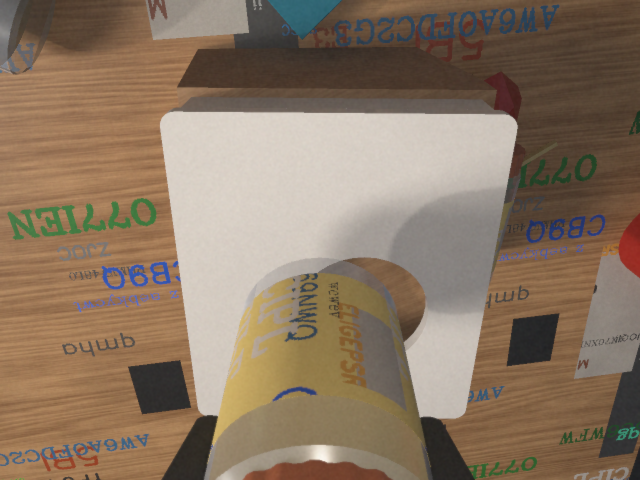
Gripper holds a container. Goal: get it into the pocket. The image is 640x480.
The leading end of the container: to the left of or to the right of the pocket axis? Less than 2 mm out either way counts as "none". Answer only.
left
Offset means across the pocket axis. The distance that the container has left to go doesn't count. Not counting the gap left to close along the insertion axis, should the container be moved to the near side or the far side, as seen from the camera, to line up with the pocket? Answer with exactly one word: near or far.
far
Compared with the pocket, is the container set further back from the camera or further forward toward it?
Further forward
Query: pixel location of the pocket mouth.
(361, 314)
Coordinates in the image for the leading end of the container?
(319, 321)
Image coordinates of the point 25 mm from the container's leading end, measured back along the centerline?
(319, 379)
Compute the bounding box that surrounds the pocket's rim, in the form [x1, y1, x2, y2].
[296, 257, 428, 365]
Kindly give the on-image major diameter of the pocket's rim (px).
132
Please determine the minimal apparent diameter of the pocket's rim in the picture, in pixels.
108
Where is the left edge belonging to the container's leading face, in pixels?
(249, 325)
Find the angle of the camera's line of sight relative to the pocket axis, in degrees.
35.9
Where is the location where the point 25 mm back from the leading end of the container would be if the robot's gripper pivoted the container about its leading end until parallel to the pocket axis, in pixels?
(319, 379)
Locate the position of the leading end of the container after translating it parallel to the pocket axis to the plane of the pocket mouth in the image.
(320, 272)
